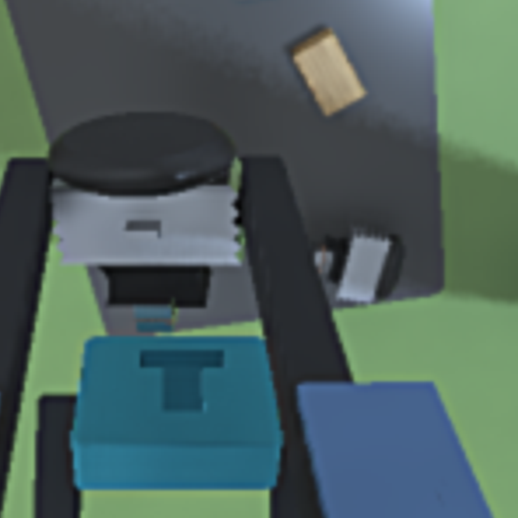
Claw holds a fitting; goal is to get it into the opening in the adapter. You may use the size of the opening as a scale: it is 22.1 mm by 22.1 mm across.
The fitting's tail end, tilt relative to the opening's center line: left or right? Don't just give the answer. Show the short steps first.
Leading end at (162, 306)
30 mm back along its center line: (148, 207)
If it were straight, that would be at (162, 205)
The difference has a component of 13.8 px left
At about 4.32 px/mm, that's 13.8 / 4.32 = 3.2 mm
Its tail end leans asin(3.2 / 30) = 6° that way, so its leading end points right
Final answer: left

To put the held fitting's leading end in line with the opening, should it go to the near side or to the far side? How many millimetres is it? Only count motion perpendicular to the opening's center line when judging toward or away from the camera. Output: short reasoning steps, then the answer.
Leading end at (162, 306), opening at (182, 378)
Gap along the axis ≈ 16.0 mm
Pushed straight in, it lands at (162, 353)
Its miss has a component of 24.7 px to the far side
Scale that way ≈ 2.67 px/mm
Offset = 24.7 / 2.67 = 9.3 mm
Final answer: near side, 9.3 mm

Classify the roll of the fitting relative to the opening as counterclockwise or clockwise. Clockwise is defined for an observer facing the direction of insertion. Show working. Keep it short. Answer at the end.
Across its leading end, its midline runs from (124, 306) to (201, 306)
Matched to the opening, that would run from (123, 309) to (201, 303)
So it's rolled about 8° clockwise
Final answer: clockwise

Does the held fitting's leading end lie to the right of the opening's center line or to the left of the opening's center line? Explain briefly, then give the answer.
Leading end at (162, 306), opening at (182, 378)
Gap along the axis ≈ 16.0 mm
Pushed straight in, it lands at (162, 353)
Its miss has a component of 20.8 px left
Scale that way ≈ 3.85 px/mm
Offset = 20.8 / 3.85 = 5.4 mm
Final answer: left
